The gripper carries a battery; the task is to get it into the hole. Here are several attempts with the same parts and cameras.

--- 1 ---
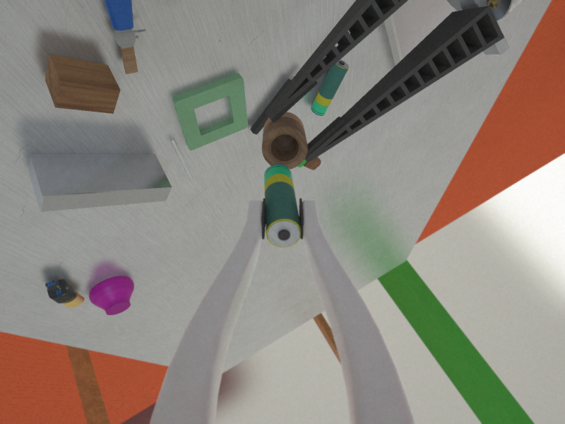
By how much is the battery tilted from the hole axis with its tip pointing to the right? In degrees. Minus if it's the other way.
-2
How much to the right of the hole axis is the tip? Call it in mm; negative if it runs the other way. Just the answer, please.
-4
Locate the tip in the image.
(277, 176)
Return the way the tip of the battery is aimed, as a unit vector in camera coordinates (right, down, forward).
[-0.06, -0.54, 0.84]
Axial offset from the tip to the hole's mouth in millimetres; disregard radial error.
11 mm

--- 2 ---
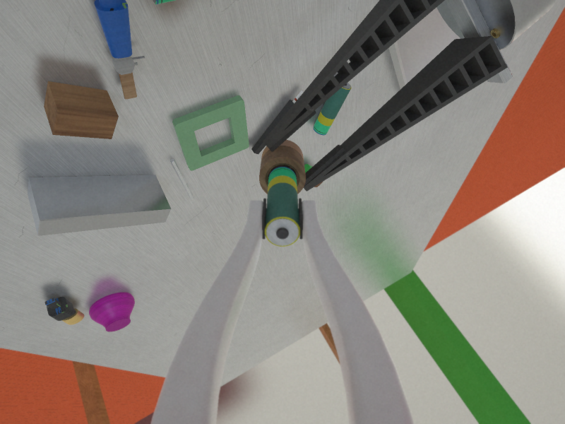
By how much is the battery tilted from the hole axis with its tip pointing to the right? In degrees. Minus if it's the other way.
0
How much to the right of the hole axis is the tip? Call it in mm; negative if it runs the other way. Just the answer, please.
0
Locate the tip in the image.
(282, 179)
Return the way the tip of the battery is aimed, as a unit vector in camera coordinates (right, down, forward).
[0.00, -0.50, 0.87]
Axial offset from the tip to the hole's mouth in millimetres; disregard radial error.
0 mm

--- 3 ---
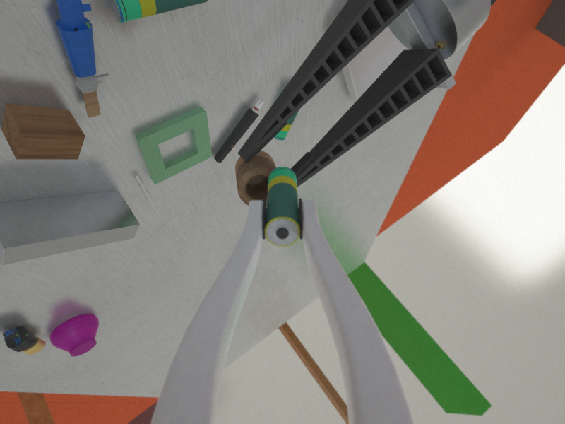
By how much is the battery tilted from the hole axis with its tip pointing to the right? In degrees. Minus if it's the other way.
9
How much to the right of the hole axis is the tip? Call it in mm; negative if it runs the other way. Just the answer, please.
13
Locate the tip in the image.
(282, 179)
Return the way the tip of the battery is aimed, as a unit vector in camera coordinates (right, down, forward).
[0.00, -0.50, 0.87]
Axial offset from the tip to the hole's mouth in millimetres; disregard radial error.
7 mm

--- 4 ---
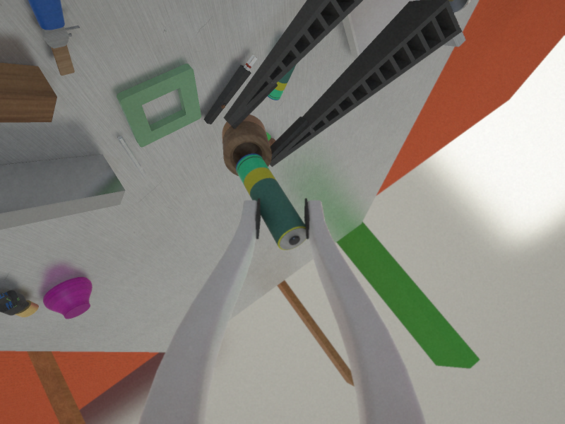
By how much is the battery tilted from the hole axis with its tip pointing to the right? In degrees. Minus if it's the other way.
-15
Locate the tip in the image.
(249, 164)
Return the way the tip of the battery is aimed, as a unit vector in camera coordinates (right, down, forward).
[-0.42, -0.69, 0.59]
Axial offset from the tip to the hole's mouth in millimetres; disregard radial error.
5 mm

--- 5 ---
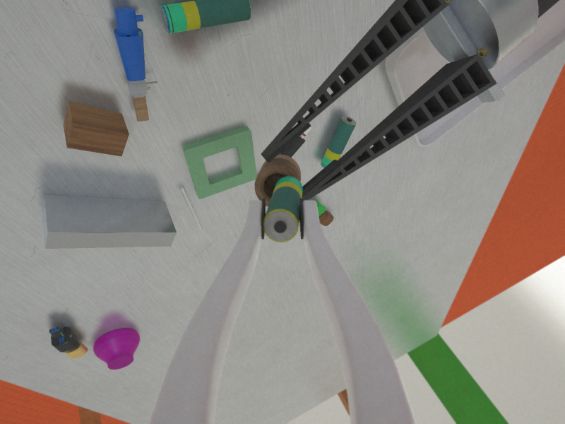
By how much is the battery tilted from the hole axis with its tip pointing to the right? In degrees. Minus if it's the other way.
1
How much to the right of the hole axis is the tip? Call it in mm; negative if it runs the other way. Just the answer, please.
6
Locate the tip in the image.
(288, 189)
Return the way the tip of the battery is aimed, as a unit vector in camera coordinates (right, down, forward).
[0.08, -0.35, 0.93]
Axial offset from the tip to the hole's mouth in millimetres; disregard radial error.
2 mm

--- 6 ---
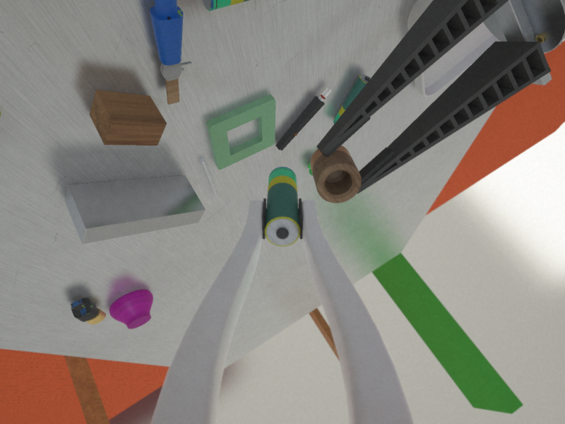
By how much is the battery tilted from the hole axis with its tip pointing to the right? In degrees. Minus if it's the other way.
3
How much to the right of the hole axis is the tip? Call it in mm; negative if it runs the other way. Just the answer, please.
-28
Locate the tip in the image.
(282, 179)
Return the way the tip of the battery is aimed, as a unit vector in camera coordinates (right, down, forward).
[0.00, -0.50, 0.87]
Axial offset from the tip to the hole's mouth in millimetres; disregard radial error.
2 mm

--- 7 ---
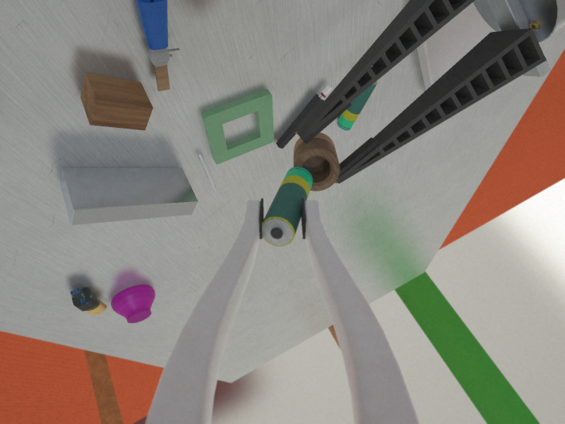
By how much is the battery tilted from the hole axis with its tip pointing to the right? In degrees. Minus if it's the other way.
11
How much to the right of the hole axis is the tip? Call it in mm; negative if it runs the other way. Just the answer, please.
-9
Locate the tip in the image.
(299, 179)
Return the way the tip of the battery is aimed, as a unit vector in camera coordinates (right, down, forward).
[0.21, -0.50, 0.84]
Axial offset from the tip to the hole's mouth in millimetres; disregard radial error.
4 mm
